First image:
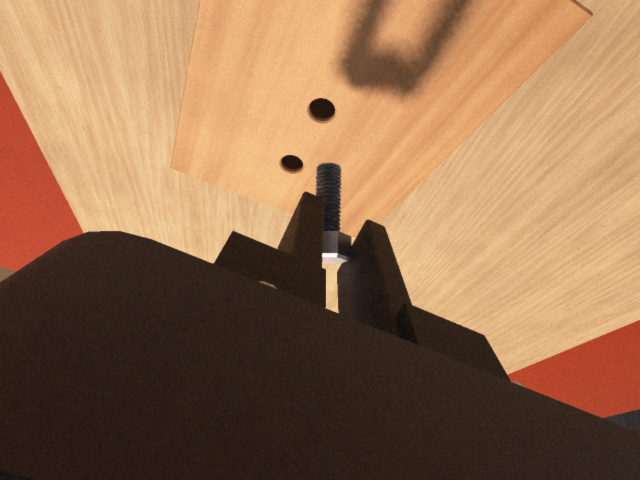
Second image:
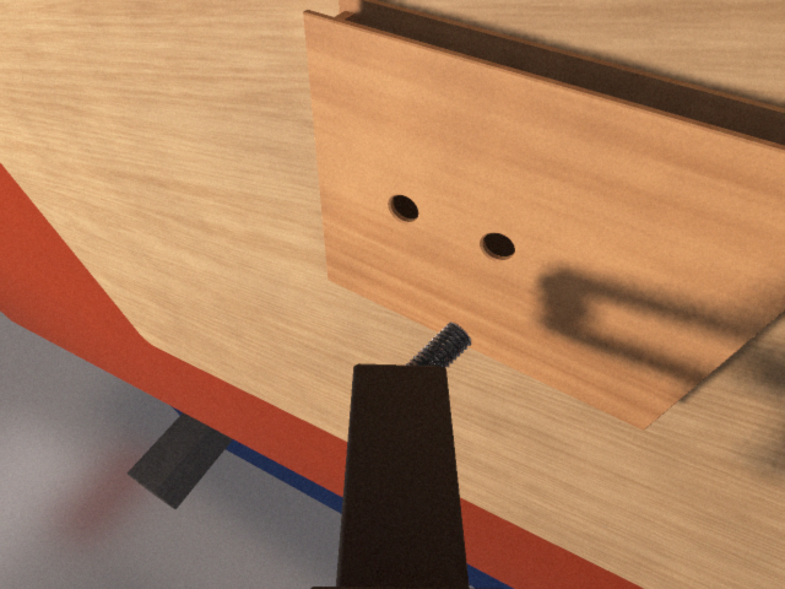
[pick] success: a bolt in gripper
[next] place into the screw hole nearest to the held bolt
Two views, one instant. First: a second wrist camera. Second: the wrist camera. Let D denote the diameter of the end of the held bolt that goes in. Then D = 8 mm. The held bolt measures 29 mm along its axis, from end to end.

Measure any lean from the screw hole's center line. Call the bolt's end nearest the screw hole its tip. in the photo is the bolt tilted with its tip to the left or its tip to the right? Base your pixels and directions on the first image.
left

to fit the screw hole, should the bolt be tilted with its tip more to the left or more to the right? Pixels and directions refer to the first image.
right

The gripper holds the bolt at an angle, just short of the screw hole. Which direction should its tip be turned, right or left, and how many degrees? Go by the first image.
Right, 7 degrees

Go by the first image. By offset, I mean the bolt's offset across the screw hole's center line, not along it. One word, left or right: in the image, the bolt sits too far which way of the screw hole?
right

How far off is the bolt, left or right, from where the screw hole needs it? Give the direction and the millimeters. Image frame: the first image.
5.4 mm right

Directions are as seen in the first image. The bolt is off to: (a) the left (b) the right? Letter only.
b

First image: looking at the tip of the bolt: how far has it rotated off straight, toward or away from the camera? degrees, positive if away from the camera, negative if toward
-21°

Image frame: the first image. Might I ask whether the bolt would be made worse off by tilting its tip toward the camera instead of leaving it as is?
Yes
